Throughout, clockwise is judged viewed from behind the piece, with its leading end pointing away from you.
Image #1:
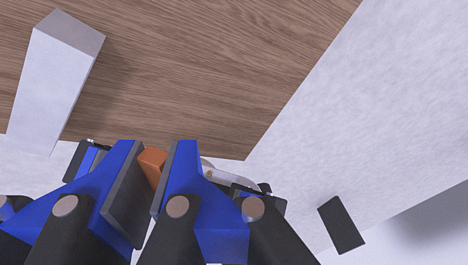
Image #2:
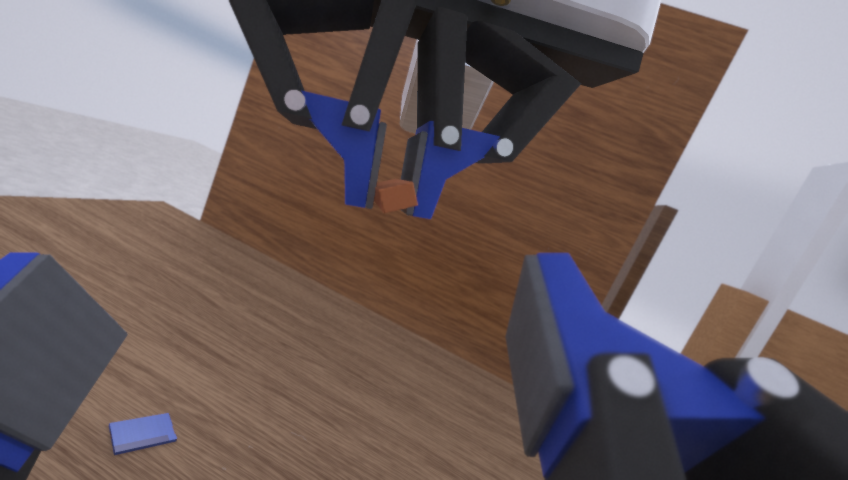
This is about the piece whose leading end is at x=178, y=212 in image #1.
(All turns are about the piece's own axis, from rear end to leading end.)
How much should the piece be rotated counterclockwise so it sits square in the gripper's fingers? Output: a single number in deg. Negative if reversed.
+23

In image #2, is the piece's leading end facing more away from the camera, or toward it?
Toward
